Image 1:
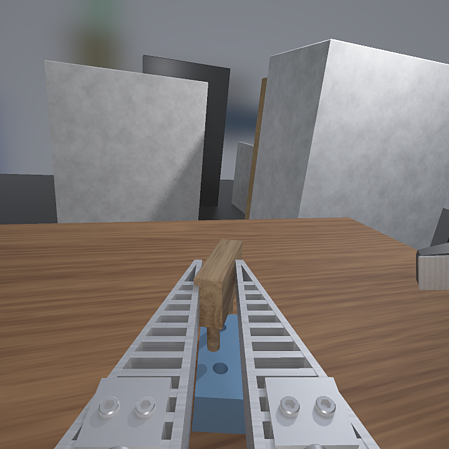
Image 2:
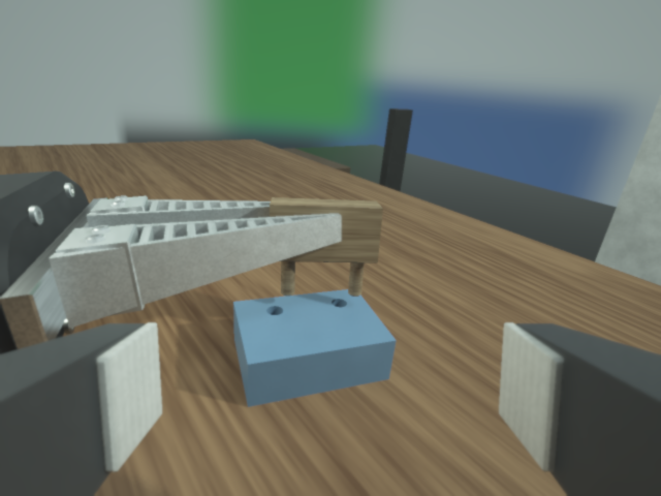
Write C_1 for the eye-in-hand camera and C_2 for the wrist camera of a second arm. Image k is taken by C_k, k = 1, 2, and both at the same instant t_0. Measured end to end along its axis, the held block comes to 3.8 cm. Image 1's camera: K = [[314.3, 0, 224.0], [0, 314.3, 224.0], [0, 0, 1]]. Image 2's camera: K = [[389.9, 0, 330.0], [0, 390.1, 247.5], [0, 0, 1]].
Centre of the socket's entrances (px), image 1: [220, 345]
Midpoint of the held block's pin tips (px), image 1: [221, 328]
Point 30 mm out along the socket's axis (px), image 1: [226, 289]
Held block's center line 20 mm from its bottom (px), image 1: [221, 292]
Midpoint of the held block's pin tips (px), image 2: [321, 293]
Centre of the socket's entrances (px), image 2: [308, 306]
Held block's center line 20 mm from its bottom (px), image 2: [323, 247]
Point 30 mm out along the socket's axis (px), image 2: [312, 238]
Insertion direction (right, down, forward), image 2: [-0.08, 0.91, 0.40]
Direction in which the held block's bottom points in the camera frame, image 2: [-0.05, 0.95, 0.32]
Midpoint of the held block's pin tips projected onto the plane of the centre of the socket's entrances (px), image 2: [320, 305]
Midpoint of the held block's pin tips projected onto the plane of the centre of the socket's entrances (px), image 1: [220, 338]
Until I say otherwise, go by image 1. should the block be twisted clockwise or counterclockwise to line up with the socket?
counterclockwise
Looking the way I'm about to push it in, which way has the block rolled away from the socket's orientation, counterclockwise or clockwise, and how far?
Clockwise, 15°.
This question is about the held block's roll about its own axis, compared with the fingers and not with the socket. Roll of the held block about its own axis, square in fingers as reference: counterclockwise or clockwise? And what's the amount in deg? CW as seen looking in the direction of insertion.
14° clockwise
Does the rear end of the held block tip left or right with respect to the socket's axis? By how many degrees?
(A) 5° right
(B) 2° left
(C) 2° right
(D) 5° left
D
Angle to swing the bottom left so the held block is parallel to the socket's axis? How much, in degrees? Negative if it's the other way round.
5
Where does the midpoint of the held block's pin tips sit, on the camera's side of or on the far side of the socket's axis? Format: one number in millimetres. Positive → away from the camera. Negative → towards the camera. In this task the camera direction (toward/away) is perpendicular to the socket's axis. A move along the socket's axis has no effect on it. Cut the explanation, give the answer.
5.3
